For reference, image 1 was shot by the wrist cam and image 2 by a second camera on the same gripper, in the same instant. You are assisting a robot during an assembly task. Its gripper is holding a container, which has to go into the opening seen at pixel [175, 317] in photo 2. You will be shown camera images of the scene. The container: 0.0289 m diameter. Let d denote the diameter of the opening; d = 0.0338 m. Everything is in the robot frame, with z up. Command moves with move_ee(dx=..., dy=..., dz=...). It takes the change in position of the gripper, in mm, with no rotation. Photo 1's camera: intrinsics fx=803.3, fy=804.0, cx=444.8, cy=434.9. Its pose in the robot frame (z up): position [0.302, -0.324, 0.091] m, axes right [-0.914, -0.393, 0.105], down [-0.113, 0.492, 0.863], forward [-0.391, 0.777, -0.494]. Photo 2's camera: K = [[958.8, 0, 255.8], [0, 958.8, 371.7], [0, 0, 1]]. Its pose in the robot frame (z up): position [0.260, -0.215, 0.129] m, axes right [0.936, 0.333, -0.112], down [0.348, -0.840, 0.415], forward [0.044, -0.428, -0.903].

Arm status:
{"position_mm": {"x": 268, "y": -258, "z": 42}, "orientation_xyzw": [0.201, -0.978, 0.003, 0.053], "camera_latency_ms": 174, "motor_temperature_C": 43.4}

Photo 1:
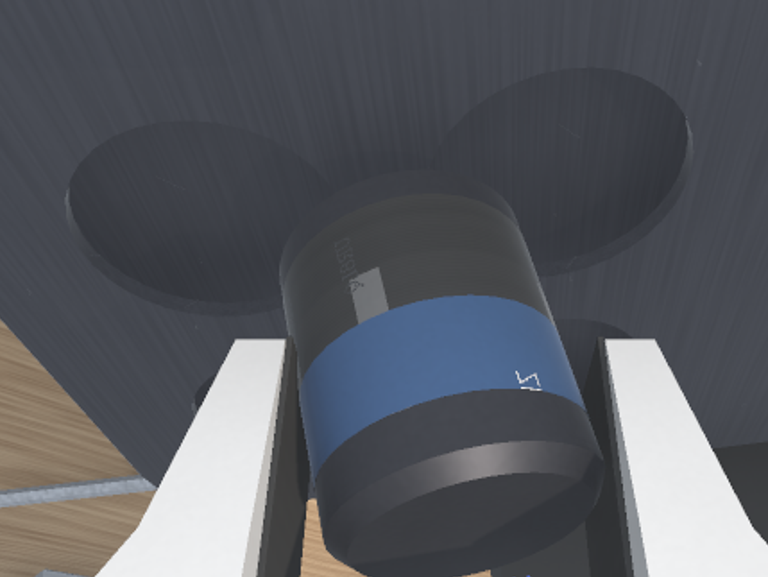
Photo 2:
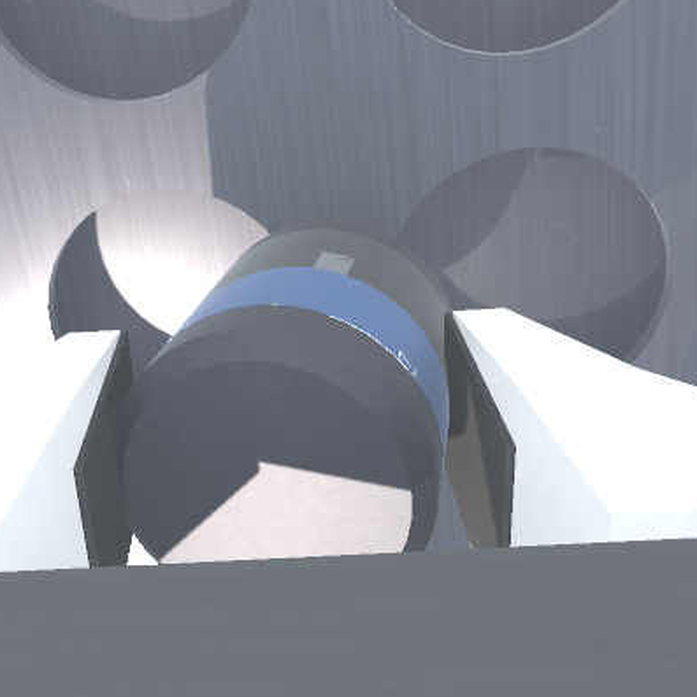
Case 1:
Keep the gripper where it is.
move_ee(dx=0, dy=0, dz=0)

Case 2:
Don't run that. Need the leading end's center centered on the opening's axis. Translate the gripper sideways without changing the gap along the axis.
move_ee(dx=-19, dy=-9, dz=0)
